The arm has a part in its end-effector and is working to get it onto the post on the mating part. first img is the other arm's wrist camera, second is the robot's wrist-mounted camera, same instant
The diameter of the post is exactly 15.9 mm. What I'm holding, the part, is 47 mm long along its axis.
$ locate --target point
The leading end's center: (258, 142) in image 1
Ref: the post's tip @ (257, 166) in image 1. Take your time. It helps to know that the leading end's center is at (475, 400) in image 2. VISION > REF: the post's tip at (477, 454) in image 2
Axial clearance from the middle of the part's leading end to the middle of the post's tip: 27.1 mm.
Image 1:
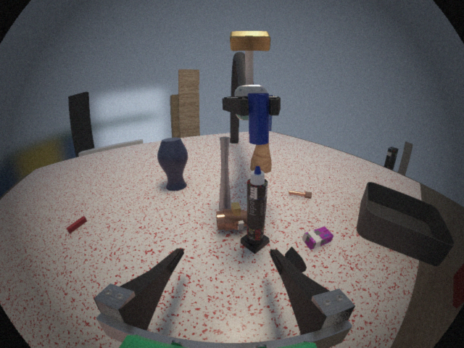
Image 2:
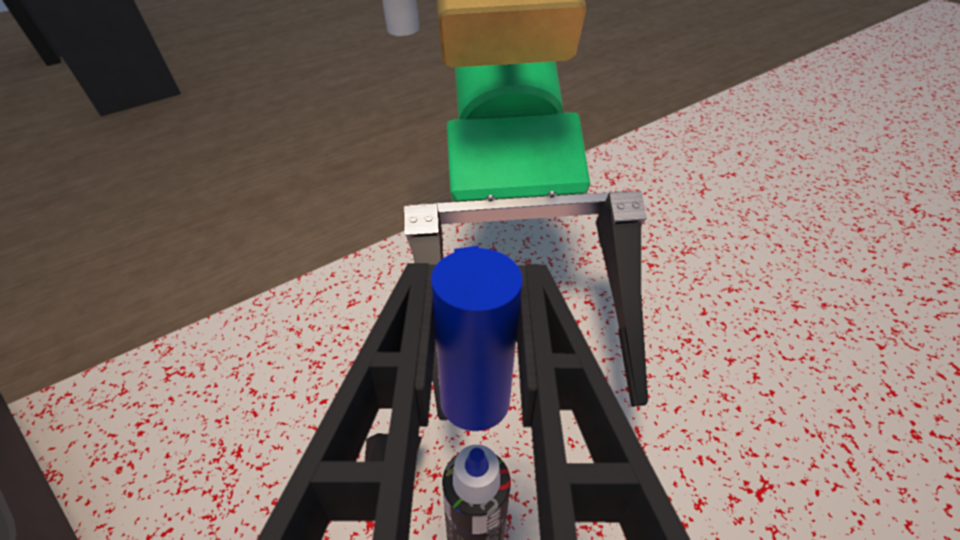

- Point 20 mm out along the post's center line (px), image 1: (257, 148)
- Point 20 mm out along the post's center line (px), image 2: (477, 420)
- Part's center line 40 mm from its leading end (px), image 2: (476, 299)
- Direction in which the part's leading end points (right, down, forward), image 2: [-0.01, 0.73, 0.68]
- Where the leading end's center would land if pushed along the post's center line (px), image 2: (474, 448)
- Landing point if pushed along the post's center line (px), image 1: (258, 167)

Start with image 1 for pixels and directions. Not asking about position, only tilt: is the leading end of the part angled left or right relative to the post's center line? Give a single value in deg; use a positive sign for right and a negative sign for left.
0.0

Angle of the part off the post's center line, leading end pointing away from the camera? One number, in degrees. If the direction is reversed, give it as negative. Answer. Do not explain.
0.0

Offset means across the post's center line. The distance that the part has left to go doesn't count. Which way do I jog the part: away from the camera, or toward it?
away

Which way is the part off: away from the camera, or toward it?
toward

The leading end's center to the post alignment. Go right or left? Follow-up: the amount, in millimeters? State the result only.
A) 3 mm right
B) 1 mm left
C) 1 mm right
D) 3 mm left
B
